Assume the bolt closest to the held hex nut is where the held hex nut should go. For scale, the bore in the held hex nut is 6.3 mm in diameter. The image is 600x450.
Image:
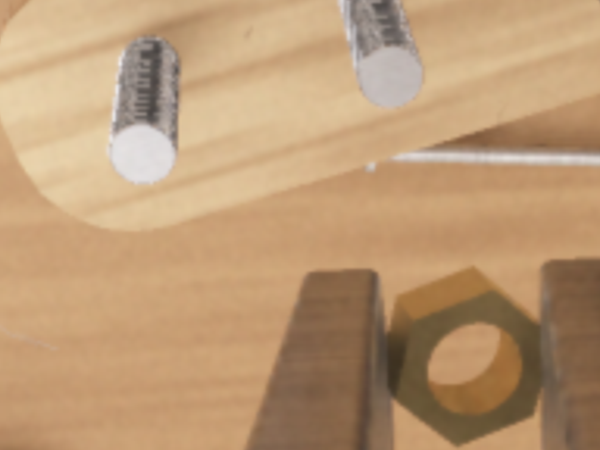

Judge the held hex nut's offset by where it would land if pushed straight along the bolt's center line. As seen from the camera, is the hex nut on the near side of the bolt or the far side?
far
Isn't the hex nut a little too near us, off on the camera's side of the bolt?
No
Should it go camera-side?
Yes.
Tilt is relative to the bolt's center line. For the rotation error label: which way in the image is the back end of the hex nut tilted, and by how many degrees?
Right, 9°
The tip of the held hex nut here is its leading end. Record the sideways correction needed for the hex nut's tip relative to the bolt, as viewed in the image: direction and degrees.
Right, 9°
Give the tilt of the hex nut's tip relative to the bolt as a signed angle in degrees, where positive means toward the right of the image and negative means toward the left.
-9°
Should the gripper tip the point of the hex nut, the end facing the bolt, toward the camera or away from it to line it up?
Toward the camera
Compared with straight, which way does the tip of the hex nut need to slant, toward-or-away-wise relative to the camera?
Toward the camera
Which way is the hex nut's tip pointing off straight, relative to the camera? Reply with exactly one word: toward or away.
away
